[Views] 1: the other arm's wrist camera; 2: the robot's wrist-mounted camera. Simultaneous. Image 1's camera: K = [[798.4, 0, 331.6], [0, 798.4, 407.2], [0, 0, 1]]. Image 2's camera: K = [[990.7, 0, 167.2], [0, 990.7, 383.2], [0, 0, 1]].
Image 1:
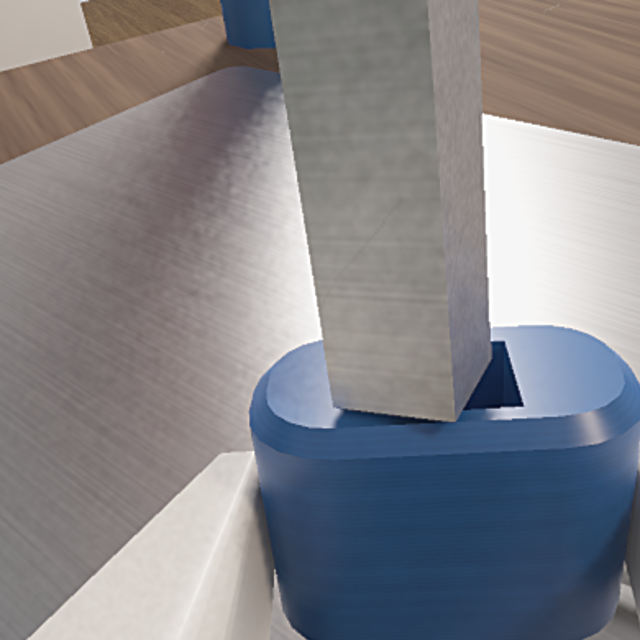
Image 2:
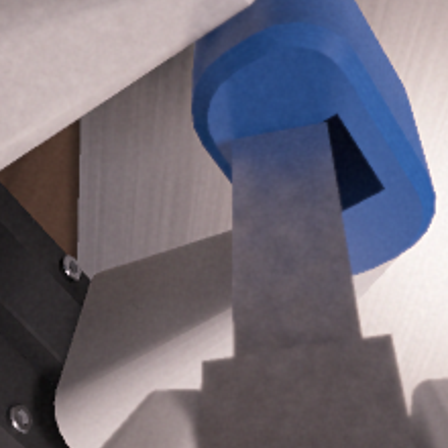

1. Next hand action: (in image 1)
Swing the held component's tail end 3° right, pivoting on its tip. Twist it 22° counterclockwise, as seen from its tail end. Move the held component 3.0 mm right and 2.7 mm away from the camera. Then guide it straight in.
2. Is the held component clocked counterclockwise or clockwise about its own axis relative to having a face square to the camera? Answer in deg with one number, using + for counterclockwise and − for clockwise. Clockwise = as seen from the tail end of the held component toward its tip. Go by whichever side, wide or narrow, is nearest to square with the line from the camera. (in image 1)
-22
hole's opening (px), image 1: (447, 375)
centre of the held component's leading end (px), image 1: (414, 385)
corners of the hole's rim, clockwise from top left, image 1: (380, 347), (504, 340), (524, 406), (381, 414)
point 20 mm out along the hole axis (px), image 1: (443, 160)
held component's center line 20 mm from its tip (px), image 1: (393, 163)
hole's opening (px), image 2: (316, 177)
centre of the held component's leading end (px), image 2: (285, 171)
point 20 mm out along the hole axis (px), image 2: (329, 275)
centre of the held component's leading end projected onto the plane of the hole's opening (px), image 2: (285, 168)
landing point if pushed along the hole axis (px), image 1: (414, 391)
